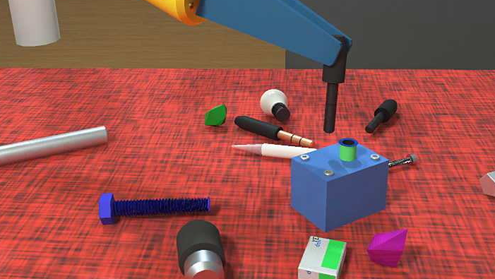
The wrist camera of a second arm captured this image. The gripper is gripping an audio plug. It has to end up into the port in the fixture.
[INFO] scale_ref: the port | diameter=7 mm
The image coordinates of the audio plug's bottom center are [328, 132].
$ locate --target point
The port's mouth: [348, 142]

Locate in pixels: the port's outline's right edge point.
[354, 142]

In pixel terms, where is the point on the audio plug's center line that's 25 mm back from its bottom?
[332, 89]

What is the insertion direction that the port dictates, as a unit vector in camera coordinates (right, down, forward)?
[0.04, 0.92, 0.38]

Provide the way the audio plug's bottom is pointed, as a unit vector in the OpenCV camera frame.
[-0.04, 0.97, 0.25]

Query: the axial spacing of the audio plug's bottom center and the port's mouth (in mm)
4.2

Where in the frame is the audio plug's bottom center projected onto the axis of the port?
[348, 135]

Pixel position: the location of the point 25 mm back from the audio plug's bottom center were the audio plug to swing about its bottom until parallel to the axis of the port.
[330, 91]

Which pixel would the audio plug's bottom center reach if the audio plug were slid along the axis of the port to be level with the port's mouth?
[328, 138]

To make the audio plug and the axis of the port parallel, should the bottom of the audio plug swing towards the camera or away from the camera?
Away
